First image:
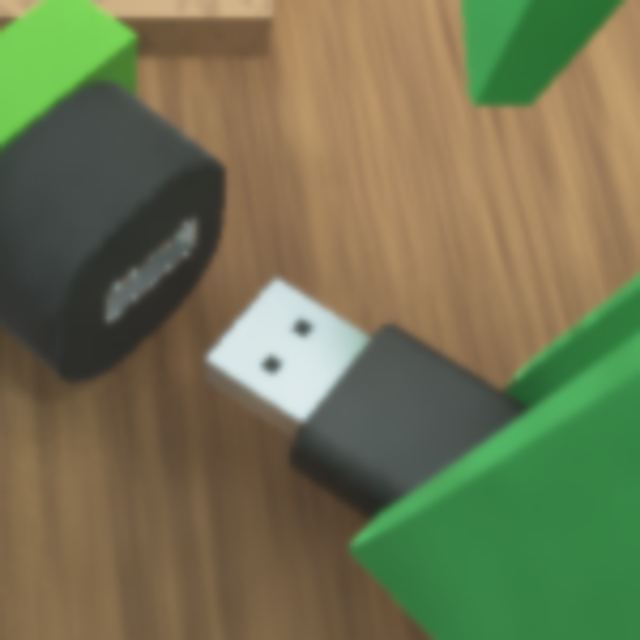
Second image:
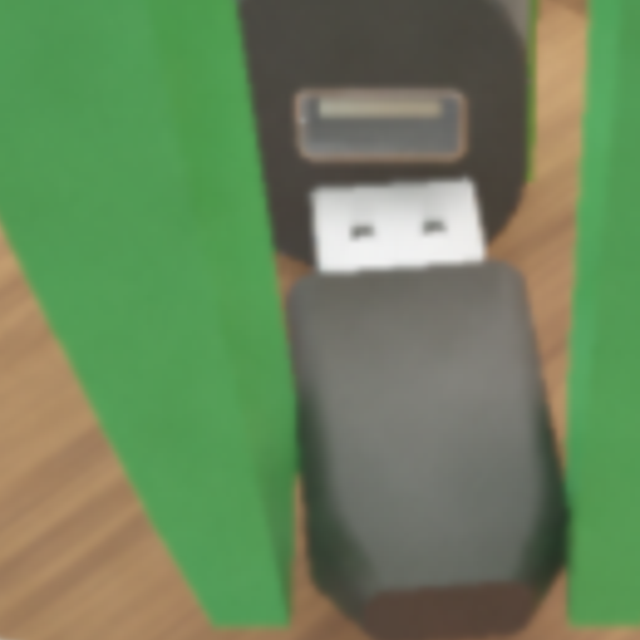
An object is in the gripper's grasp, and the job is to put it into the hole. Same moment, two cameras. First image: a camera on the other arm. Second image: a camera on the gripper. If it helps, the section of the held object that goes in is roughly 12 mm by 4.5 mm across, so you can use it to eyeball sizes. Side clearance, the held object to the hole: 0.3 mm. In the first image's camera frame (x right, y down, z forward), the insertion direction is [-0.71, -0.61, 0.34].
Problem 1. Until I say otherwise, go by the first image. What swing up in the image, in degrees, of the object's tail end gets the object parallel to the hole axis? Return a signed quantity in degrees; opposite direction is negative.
-6
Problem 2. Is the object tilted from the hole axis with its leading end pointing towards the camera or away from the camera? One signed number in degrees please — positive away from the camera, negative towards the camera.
-3
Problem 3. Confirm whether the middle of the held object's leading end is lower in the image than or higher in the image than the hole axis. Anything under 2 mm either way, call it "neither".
neither
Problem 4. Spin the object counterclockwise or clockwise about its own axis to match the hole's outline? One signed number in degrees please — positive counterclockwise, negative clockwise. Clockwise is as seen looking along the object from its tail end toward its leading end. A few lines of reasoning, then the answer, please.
Across its leading end, its midline runs from [203, 368] to [273, 288]
Matched to the hole, that would run from [203, 368] to [273, 288]
So it's rolled about 0°
Final answer: 0
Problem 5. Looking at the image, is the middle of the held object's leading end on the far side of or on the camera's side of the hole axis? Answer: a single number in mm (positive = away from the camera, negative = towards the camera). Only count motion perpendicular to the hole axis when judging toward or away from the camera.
0.5
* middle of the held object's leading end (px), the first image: [238, 327]
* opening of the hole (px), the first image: [151, 271]
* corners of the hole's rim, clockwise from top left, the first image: [108, 295], [193, 221], [191, 248], [108, 320]
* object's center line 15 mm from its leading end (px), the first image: [363, 408]
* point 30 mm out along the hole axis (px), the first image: [374, 453]
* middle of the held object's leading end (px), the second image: [393, 210]
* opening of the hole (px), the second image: [380, 125]
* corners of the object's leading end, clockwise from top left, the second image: [312, 189], [471, 178], [471, 230], [316, 241]
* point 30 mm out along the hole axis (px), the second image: [367, 373]
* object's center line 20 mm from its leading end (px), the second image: [416, 380]
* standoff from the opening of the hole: 11.1 mm
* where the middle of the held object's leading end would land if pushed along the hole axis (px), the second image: [397, 124]
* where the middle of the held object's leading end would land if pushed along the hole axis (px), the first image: [159, 263]
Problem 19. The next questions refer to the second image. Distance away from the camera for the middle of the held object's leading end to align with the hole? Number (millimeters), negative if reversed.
0.2
